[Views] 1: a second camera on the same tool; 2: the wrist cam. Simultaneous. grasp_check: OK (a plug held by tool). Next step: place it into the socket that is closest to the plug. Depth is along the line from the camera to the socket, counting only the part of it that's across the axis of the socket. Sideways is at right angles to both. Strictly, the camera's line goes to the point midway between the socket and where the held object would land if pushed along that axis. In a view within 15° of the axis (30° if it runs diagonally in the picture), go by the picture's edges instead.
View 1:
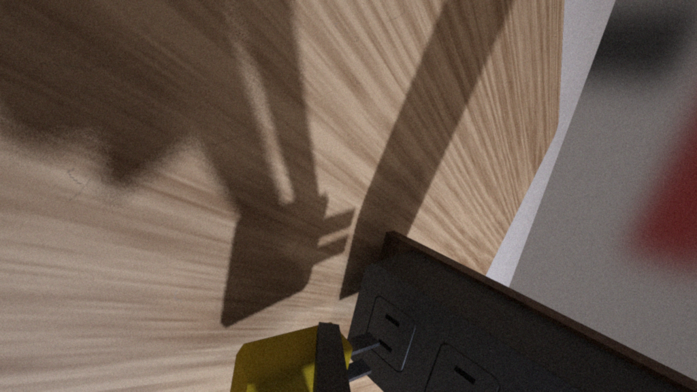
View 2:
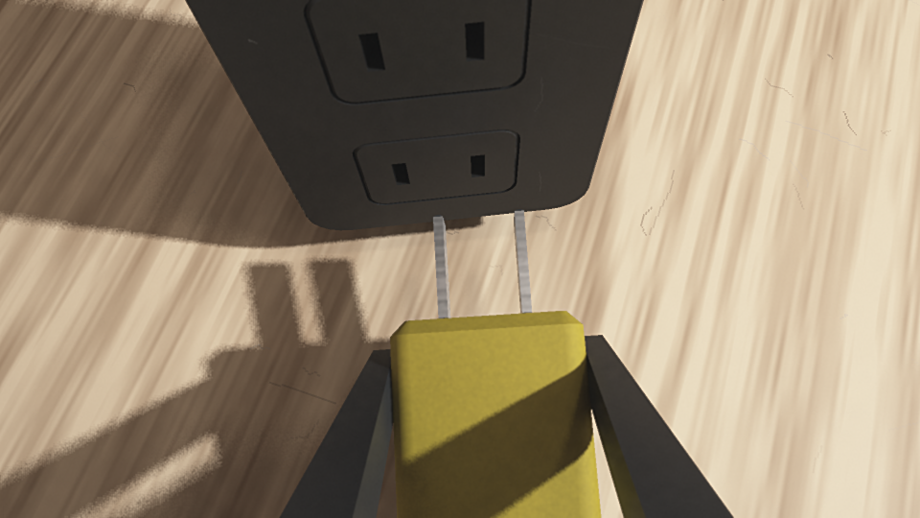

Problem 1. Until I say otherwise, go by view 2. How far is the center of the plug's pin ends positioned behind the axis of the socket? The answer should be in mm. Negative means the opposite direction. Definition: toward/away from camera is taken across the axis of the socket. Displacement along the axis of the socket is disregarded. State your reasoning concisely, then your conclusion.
View 2: leading end at (478, 216), socket at (439, 170)
View 1: leading end at (370, 352), socket at (388, 333)
Let g be the gap along the axis, d the offset away from view 2's camera, and s the offset to the right in view 2
s ≈ 5.5 mm
In view 2 it looks 7.9 mm out along the axis: 0.87 g + 0.49 d - 0.01 s = 7.9
In view 1 it looks 2.2 mm across the axis (down is positive): -0.86 d + 0.51 s = 2.2
Solving: g = 8.7 mm, d = 0.7 mm
Answer: 0.7

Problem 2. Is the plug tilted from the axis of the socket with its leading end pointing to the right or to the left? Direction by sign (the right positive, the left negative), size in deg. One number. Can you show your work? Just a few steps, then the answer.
Leading end at (478, 216)
30 mm back along its center line: (491, 407)
If it were straight, that would be at (501, 404)
The difference has a component of 9.5 px to the left
At about 6.76 px/mm, that's 9.5 / 6.76 = 1.4 mm
Its rear end leans asin(1.4 / 30) = 3° that way, so its leading end points to the right
Answer: 3

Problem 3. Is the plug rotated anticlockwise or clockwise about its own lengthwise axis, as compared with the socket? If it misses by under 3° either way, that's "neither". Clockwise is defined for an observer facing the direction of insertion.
neither

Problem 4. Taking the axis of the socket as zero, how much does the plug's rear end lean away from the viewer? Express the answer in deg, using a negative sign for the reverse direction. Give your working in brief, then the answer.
If it were straight, the plug would be seen about 65° from end-on
It's seen about 75° from end-on
Its rear end leans 75 - 65 = 10° away from the viewer, so its leading end points toward the viewer
Answer: 10

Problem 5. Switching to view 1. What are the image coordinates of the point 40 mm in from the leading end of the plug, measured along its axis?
(274, 387)

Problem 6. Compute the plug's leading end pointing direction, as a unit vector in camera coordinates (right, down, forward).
[0.79, 0.05, 0.61]

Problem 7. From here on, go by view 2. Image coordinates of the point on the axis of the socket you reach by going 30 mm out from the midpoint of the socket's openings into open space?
(457, 347)

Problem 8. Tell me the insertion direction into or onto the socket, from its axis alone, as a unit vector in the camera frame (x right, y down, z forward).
[-0.10, -0.92, 0.37]

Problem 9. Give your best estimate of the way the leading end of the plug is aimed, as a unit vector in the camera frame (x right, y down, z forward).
[-0.06, -0.98, 0.20]

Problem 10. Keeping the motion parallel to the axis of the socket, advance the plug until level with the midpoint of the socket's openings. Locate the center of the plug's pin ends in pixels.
(473, 168)

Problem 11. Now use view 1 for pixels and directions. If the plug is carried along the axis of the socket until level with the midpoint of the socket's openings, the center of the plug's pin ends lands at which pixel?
(384, 343)

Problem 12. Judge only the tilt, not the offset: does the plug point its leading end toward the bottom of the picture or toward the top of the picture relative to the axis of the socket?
down

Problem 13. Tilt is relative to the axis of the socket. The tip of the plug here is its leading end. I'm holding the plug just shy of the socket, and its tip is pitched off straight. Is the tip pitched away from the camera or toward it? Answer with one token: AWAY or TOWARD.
TOWARD

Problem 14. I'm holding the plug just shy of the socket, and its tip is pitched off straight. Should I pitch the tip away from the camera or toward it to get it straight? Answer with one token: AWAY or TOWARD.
AWAY
